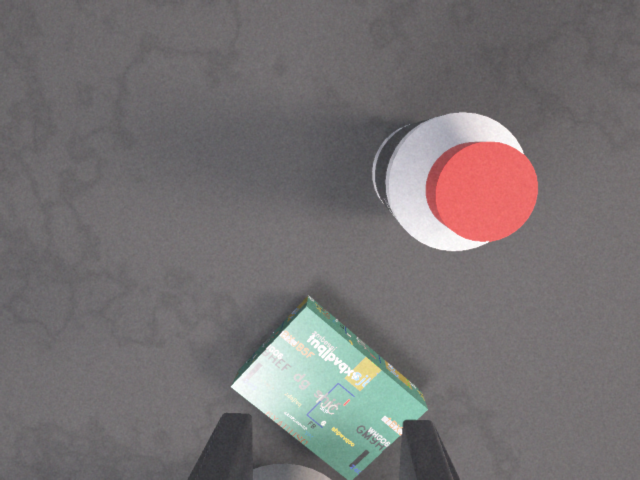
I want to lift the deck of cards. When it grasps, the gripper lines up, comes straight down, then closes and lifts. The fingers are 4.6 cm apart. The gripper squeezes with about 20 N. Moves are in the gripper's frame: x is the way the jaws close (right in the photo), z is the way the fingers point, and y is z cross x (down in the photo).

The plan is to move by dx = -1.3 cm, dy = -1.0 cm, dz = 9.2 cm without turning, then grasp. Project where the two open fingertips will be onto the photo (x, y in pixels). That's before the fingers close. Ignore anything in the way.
(259, 308) and (349, 311)

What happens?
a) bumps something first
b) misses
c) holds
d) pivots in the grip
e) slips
e

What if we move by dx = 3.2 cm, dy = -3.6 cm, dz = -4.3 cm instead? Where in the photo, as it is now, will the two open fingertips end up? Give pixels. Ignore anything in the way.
(370, 442) and (605, 451)

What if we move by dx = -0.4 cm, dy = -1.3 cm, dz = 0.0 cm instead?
(239, 411) and (389, 416)

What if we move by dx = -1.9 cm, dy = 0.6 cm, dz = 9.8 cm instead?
(251, 332) and (337, 335)
